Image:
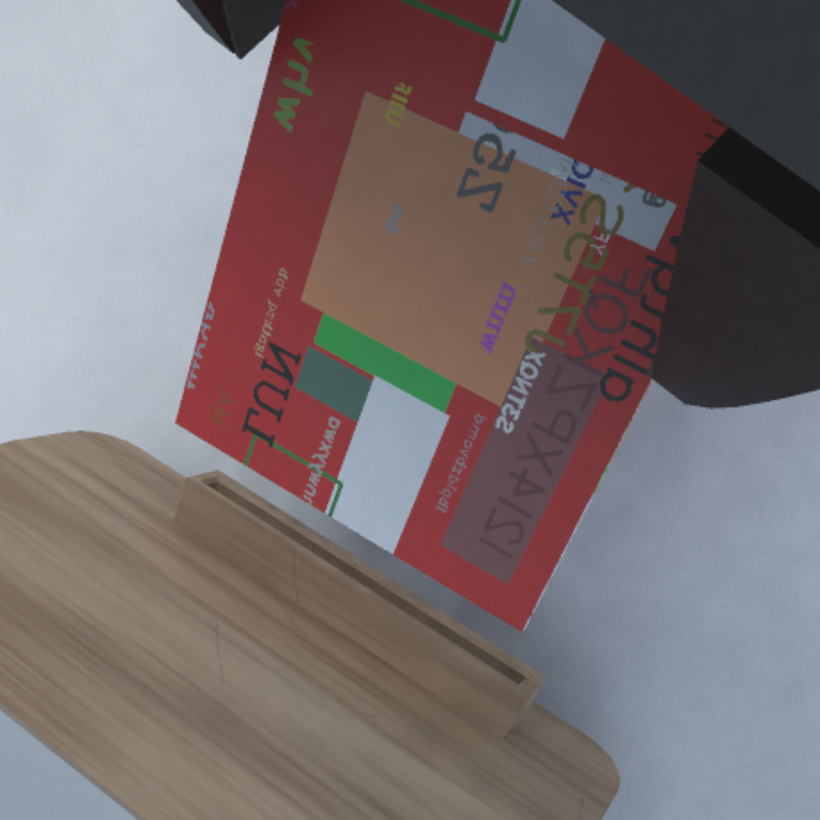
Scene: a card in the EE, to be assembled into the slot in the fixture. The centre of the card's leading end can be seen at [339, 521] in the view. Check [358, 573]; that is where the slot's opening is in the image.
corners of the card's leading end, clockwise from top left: [182, 428], [187, 427], [514, 624], [511, 627]
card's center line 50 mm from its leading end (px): [496, 102]
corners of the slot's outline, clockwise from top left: [205, 481], [219, 478], [528, 674], [519, 682]
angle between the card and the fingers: 52°
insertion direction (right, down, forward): [-0.36, 0.82, 0.44]
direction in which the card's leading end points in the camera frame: [-0.36, 0.82, 0.44]
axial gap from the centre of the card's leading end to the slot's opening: 12.2 mm
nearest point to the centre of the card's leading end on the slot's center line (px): [387, 500]
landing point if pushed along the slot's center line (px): [310, 600]
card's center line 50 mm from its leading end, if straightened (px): [496, 102]
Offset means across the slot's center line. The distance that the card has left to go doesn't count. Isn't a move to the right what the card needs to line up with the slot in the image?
Yes
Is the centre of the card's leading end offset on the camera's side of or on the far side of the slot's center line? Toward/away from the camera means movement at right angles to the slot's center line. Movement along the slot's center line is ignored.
camera's side
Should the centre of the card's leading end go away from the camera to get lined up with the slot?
yes
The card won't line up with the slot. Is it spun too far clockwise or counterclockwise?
It's spun 2° too far counterclockwise.
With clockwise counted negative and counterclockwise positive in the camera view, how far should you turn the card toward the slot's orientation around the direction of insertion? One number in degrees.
-2°
